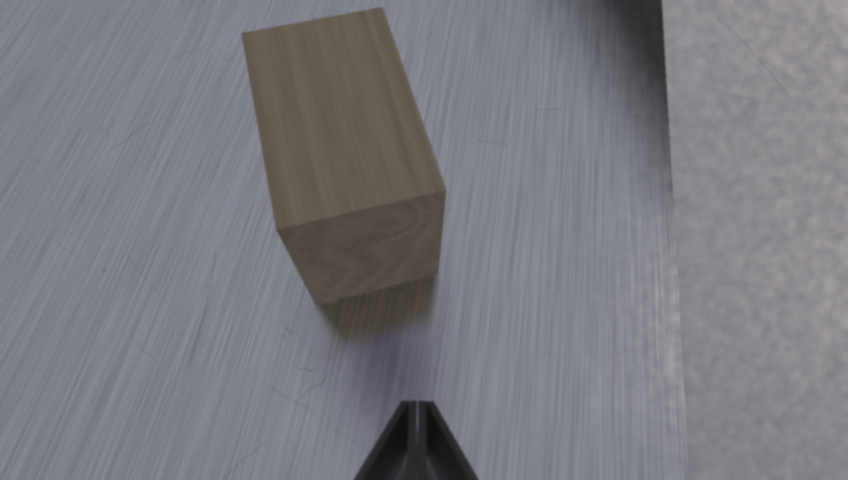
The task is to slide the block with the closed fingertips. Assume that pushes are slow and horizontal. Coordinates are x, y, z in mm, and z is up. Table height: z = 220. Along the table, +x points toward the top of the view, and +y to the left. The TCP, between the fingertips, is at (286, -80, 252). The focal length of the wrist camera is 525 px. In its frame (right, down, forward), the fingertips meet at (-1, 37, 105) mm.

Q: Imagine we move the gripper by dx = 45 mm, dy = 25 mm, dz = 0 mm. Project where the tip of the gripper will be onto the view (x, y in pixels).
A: (312, 224)

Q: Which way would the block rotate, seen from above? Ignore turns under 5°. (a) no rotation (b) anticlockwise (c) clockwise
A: c

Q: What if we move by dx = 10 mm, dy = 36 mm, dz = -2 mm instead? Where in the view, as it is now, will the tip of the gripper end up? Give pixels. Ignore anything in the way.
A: (247, 376)
